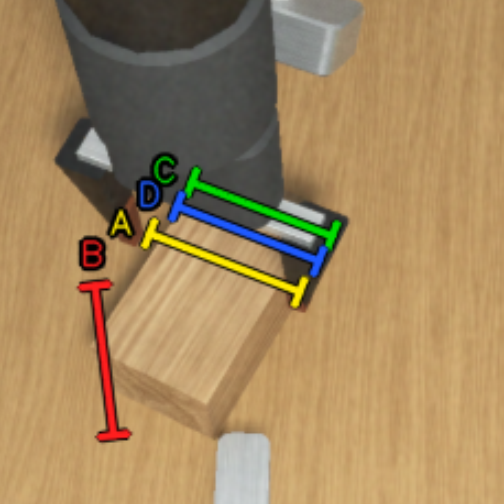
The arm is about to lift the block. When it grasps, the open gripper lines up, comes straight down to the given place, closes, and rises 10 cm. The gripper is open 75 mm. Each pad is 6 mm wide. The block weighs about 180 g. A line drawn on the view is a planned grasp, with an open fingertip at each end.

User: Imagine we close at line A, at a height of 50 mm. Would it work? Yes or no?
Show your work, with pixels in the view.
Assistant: Open fingertips: (149, 233) and (299, 291)
Way in: clear.
Between the pads: nothing. They close 5 mm short of it.
Answer: No
